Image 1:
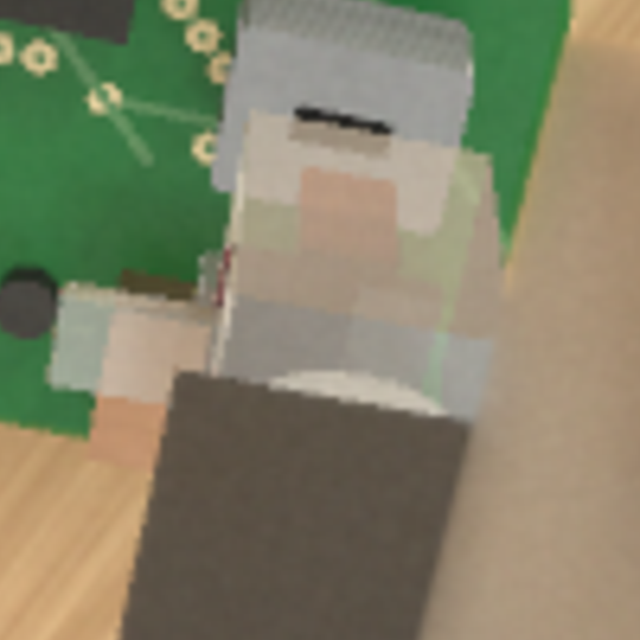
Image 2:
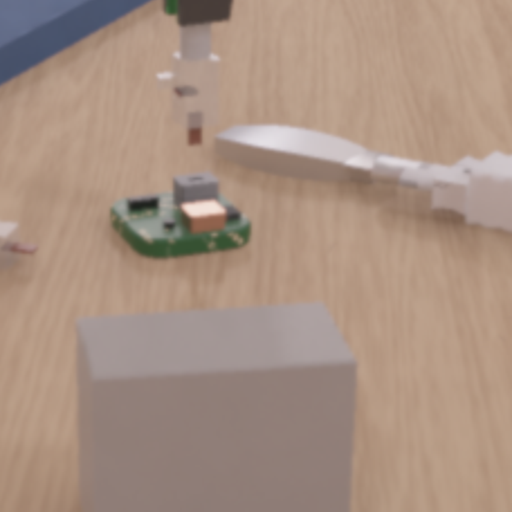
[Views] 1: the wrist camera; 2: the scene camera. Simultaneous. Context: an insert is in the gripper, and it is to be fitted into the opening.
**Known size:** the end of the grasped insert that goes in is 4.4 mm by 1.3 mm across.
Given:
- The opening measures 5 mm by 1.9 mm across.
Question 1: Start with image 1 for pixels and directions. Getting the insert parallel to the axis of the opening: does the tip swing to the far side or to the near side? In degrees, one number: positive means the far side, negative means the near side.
0
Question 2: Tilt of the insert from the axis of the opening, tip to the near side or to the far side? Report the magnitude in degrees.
0°
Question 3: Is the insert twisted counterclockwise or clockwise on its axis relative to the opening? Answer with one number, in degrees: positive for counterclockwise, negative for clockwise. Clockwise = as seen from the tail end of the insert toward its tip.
1
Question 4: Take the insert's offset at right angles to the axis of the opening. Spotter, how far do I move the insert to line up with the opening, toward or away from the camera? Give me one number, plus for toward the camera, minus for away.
-1.2 mm
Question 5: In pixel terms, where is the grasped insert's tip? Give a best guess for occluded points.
(347, 185)
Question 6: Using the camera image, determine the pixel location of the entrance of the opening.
(341, 132)
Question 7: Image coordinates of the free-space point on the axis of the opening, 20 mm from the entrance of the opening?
(340, 292)
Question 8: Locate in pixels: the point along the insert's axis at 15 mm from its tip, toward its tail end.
(347, 316)
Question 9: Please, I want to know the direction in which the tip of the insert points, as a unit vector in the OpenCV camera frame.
[-0.01, -0.51, 0.86]
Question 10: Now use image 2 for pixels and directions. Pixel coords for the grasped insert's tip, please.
(194, 144)
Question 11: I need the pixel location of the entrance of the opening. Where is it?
(195, 178)
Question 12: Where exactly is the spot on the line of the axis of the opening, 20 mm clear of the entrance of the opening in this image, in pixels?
(196, 114)
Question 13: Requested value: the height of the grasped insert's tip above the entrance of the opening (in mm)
10.4 mm
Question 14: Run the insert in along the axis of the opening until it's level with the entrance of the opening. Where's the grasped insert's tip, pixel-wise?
(194, 177)
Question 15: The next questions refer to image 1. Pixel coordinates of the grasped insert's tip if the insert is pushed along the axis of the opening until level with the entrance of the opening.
(347, 108)
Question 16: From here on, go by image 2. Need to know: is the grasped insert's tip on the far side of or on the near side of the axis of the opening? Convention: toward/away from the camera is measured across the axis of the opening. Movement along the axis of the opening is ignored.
far side
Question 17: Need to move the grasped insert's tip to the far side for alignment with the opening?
no
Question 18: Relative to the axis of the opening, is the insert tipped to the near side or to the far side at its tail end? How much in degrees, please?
0°
